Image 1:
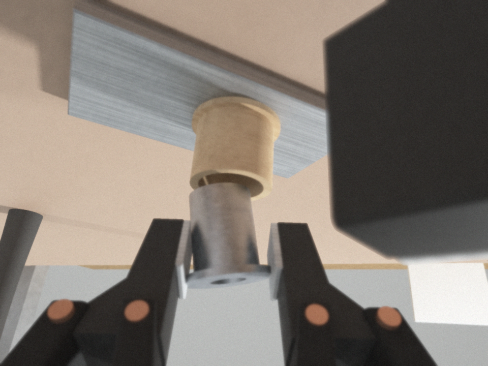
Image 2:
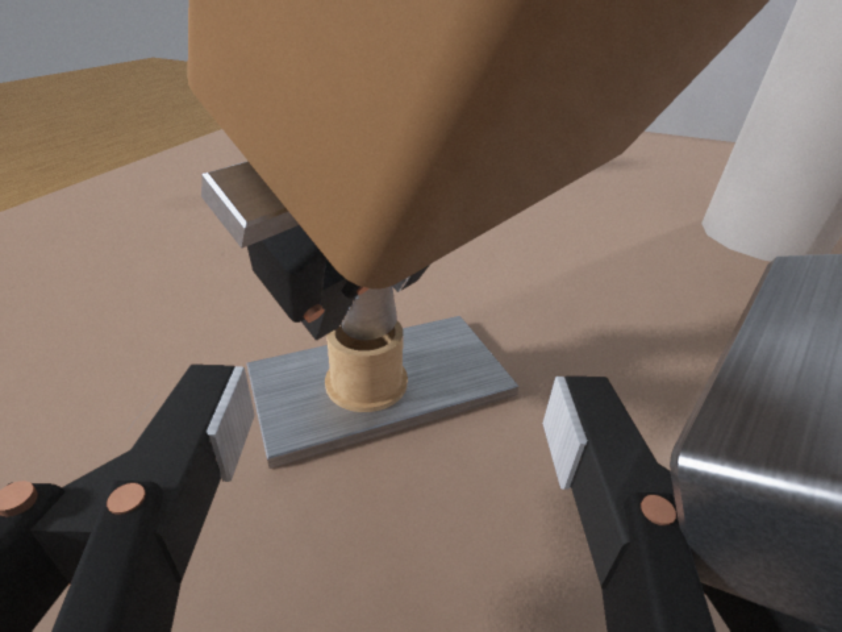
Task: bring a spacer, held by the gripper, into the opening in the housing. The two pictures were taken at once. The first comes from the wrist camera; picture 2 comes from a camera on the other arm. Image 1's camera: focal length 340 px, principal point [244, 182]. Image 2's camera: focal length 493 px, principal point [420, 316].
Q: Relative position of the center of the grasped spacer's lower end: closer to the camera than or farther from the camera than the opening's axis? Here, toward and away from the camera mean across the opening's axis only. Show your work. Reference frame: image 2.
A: Image 2: leading end at [369, 320], opening at [365, 331]
Image 1: leading end at [219, 195], opening at [230, 187]
Let g be the gap along the axis, d the offset away from image 2's camera, and s the offset to the right in image 2
s ≈ 1.5 mm
In image 2 it looks 3.9 mm out along the axis: 0.8 g + 0.6 d = 3.9
In image 1 it looks -3.3 mm across the axis (right is positive): -0.65 d - 0.76 s = -3.3
Solving: g = 2.4 mm, d = 3.3 mm
Answer: Farther
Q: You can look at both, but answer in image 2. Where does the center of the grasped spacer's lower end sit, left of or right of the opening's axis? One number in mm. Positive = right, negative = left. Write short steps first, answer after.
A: Leading end at [369, 320], opening at [365, 331]
Gap along the axis ≈ 2.4 mm
Pushed straight in, it lands at [369, 325]
Its miss has a component of 4.4 px right
Scale that way ≈ 2.98 px/mm
Offset = 4.4 / 2.98 = 1.5 mm
Answer: +1.5
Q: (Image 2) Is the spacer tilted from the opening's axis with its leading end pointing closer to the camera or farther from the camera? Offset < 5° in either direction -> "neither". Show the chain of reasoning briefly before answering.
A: Leading end at [369, 320]
10 mm back along its center line: [364, 297]
If it were straight, that would be at [368, 295]
The difference has a component of 2.1 px closer to the camera
At about 1.68 px/mm, that's 2.1 / 1.68 = 1.2 mm
Its back end leans asin(1.2 / 10) = 7° that way, so its leading end points farther from the camera
Answer: Farther
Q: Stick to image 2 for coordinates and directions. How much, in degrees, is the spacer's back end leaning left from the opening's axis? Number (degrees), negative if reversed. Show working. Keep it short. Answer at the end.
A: Leading end at [369, 320]
10 mm back along its center line: [364, 297]
If it were straight, that would be at [368, 295]
The difference has a component of 4.3 px left
At about 3.09 px/mm, that's 4.3 / 3.09 = 1.4 mm
Its back end leans asin(1.4 / 10) = 8° that way, so its leading end points right
Answer: +8
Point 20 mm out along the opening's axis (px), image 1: [225, 251]
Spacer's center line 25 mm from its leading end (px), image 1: [227, 277]
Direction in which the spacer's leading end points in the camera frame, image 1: [-0.12, -0.91, 0.39]
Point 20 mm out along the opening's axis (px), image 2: [363, 280]
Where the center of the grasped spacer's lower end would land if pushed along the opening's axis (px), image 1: [220, 188]
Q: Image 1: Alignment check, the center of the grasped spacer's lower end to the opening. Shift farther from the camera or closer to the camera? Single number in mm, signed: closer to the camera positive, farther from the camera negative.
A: +1.6
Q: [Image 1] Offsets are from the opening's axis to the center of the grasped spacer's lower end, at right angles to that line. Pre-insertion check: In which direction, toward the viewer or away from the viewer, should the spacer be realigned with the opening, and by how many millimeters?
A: Toward the viewer, 1.6 mm
